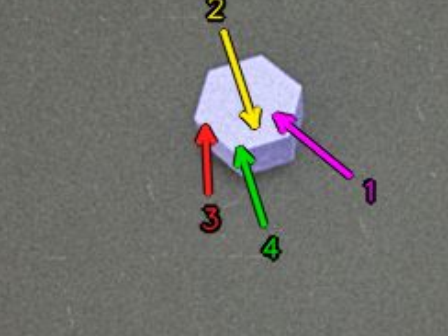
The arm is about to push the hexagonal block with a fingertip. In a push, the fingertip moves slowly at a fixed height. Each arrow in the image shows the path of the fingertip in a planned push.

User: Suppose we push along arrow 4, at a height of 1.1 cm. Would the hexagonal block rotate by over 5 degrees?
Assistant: Yes.
